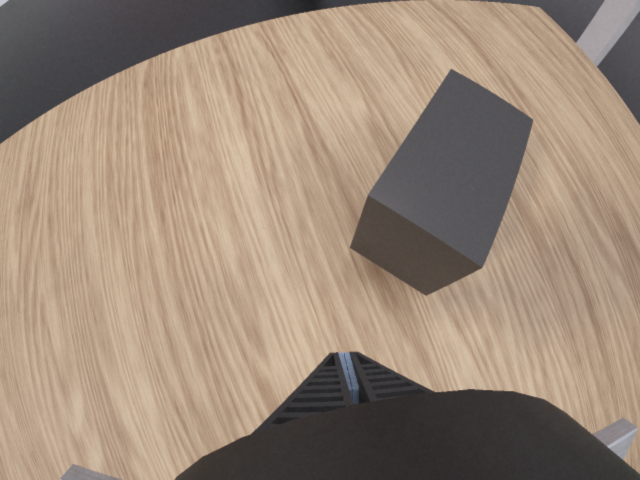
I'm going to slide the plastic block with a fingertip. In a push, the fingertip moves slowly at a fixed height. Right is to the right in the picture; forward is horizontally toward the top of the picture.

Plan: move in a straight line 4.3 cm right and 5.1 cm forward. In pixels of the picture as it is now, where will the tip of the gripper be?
(445, 232)

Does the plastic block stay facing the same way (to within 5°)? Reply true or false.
true

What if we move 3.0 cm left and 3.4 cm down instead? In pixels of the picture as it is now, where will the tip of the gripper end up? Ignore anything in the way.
(272, 360)

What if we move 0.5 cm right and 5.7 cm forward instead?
(355, 218)

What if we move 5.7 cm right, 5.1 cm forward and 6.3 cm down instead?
(427, 268)

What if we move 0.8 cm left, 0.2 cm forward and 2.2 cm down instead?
(319, 357)

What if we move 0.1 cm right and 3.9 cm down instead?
(339, 360)

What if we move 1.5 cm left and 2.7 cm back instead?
(303, 436)

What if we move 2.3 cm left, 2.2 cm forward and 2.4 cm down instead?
(285, 312)
